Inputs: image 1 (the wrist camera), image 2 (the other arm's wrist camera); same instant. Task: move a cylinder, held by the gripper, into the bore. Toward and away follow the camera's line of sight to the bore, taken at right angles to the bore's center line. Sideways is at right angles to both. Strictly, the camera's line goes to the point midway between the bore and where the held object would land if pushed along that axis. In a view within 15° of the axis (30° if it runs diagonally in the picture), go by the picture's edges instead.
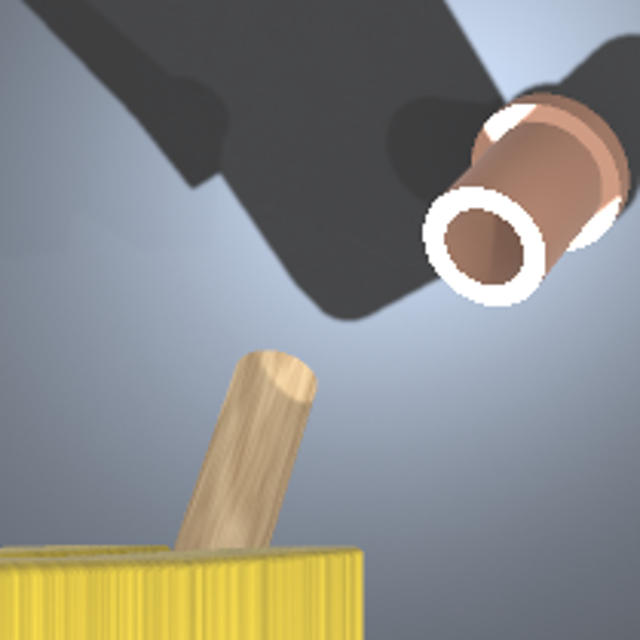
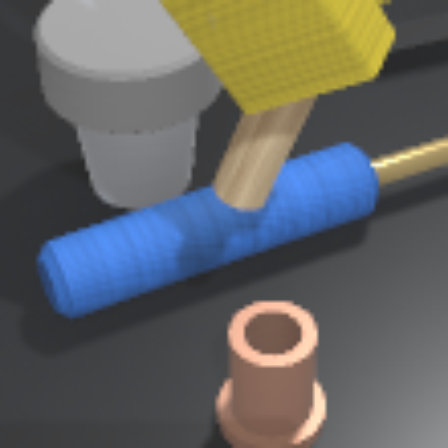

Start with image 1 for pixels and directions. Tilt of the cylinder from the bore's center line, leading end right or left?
Left
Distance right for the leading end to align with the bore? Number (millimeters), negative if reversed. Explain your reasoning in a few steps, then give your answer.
Leading end at [276, 378], bore at [484, 247]
Gap along the axis ≈ 32.1 mm
Pushed straight in, it lands at [428, 221]
Its miss has a component of 58.6 px left
Scale that way ≈ 10.16 px/mm
Offset = 58.6 / 10.16 = 5.8 mm
So: 5.8
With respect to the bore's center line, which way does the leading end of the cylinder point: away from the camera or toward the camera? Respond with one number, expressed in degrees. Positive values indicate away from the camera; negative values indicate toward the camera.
-5
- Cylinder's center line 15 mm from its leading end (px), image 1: [233, 510]
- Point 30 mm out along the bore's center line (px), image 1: [352, 395]
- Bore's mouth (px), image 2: [273, 332]
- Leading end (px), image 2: [239, 191]
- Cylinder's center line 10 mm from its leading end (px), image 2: [266, 132]
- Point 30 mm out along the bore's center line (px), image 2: [276, 181]
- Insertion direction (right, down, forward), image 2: [-0.01, 0.55, 0.83]
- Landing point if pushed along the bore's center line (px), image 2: [241, 354]
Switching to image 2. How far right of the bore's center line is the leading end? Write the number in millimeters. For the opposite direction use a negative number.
-4.7
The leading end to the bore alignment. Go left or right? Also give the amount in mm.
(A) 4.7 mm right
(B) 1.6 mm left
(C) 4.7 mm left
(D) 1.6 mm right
A
